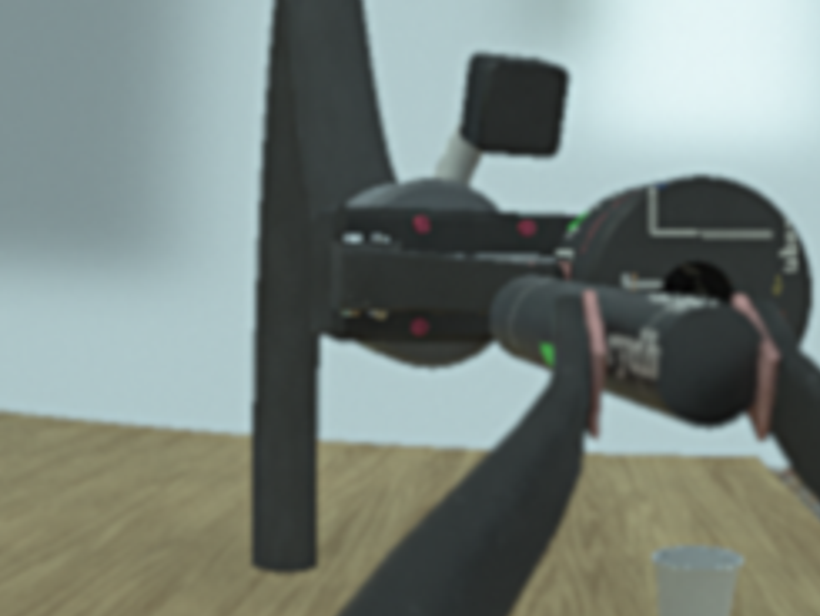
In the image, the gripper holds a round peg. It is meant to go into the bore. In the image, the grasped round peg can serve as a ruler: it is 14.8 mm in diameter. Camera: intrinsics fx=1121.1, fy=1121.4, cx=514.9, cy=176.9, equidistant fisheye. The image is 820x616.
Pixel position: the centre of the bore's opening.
[696, 302]

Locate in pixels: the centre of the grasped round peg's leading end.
[530, 319]

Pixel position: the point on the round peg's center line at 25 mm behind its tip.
[580, 332]

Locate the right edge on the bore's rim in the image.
[736, 301]

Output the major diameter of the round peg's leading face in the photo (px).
85

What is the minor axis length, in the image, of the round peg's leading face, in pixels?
80

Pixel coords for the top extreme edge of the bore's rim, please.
[696, 260]

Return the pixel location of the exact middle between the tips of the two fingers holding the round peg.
[662, 332]

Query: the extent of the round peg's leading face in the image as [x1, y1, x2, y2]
[489, 276, 570, 360]

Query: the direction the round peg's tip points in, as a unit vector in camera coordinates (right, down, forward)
[-0.29, 0.04, 0.96]

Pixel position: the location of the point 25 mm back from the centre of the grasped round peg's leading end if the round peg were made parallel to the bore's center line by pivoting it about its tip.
[559, 328]

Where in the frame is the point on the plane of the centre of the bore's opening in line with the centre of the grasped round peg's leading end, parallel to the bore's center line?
[526, 317]

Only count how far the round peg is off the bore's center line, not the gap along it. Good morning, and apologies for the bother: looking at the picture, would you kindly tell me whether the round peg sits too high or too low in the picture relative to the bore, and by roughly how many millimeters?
Too low, by 2.3 mm

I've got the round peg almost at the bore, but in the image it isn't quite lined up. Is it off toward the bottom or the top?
bottom

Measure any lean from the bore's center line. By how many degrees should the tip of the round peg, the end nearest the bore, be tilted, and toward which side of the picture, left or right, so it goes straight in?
8° to the right

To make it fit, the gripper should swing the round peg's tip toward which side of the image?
Right
